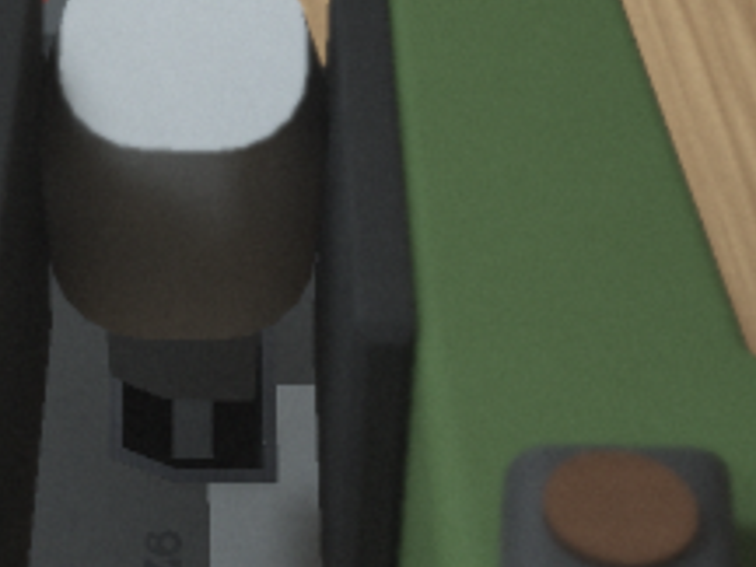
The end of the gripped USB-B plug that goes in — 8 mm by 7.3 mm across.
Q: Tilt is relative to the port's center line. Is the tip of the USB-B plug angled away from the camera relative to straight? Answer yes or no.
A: yes
